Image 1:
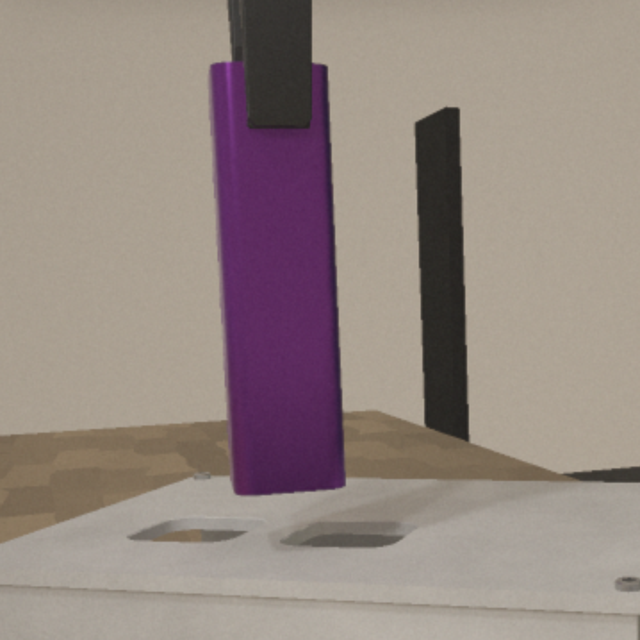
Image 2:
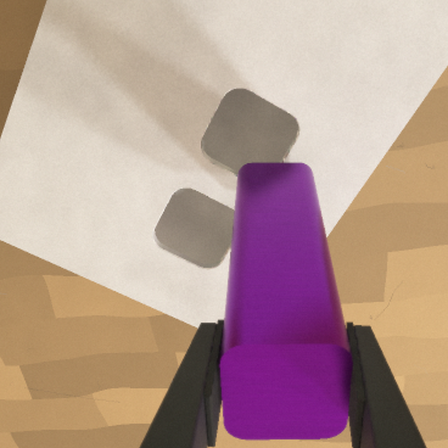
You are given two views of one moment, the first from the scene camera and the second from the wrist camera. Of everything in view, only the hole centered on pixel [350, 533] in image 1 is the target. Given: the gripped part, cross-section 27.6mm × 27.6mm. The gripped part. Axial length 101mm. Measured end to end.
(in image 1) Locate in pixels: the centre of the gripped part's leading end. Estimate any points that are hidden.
(287, 482)

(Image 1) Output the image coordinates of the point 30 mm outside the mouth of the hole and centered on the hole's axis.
(346, 422)

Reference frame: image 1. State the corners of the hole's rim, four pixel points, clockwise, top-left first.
(272, 544), (318, 519), (423, 522), (387, 548)

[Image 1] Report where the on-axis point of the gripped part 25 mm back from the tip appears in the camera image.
(282, 384)

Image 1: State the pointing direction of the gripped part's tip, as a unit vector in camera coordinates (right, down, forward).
[0.03, 0.99, 0.13]

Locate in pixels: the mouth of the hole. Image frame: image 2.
(249, 138)

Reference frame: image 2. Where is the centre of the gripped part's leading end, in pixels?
(275, 197)

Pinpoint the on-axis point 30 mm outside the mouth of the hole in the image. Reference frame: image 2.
(245, 167)

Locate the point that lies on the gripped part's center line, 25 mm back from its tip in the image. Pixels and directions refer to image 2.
(277, 229)

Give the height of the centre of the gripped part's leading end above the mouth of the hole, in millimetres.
16.7

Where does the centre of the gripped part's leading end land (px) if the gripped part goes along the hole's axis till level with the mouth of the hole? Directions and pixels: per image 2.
(275, 180)

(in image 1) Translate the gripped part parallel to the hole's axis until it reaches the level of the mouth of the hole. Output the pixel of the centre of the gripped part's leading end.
(290, 546)

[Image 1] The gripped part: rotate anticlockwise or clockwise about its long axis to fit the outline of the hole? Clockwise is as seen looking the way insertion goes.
clockwise

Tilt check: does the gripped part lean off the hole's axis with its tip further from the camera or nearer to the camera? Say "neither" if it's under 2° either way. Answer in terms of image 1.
neither

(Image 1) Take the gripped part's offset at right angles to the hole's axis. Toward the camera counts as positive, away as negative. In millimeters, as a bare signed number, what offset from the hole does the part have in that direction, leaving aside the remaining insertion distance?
12.0

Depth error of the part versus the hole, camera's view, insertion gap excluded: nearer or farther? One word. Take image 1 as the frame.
nearer

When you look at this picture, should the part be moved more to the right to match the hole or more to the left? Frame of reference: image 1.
right

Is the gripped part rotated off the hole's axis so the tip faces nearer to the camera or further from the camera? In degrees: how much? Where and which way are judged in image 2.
0°

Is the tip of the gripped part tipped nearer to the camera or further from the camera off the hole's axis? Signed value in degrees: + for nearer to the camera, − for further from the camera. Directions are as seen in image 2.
0
